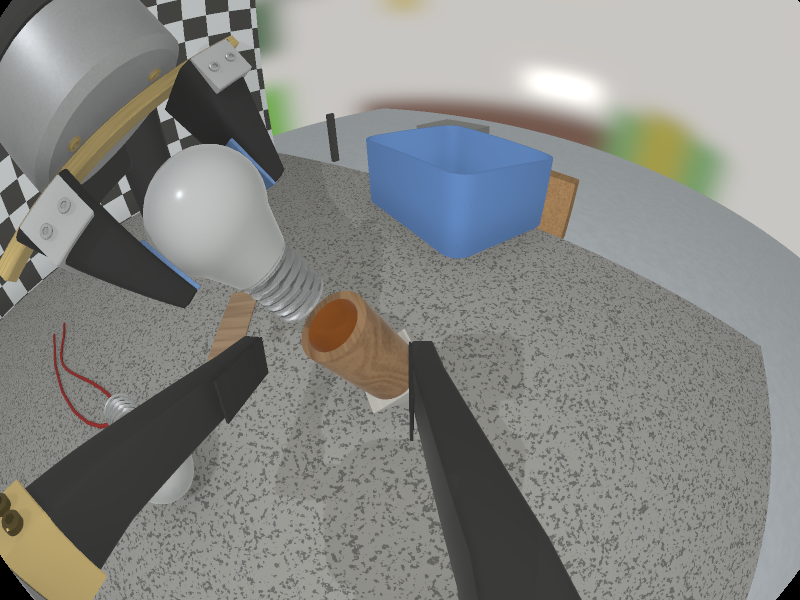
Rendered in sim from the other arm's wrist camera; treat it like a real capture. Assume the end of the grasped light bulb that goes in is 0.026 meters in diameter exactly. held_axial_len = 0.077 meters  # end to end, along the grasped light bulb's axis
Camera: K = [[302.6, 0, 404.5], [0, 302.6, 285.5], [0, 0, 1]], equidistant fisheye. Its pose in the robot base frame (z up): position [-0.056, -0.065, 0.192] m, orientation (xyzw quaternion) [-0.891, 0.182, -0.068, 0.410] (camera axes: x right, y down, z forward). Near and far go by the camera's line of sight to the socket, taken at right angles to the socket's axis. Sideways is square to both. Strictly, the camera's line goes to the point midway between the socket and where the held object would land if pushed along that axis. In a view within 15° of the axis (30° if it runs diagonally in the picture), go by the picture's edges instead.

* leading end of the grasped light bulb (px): x=301, y=298
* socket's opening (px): x=331, y=324
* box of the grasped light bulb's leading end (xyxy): [281, 275, 322, 322]
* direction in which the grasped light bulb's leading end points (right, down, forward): [0.43, 0.56, 0.71]
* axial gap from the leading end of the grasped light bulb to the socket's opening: 16 mm
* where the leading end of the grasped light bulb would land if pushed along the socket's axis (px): x=323, y=316
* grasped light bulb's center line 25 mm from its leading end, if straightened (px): x=260, y=262
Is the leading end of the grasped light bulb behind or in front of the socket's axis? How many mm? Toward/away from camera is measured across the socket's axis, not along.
8 mm behind
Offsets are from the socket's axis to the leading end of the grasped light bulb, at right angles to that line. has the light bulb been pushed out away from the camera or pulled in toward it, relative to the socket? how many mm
pushed out away from the camera, 8 mm
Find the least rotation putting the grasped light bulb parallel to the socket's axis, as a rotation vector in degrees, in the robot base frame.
[0, 0, 0]
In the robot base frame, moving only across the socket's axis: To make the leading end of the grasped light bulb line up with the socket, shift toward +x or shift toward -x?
+x
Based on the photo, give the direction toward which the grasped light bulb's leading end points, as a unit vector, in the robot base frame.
[0.43, 0.00, -0.90]
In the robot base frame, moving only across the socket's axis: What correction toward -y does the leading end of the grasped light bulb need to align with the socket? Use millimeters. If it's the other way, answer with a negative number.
8
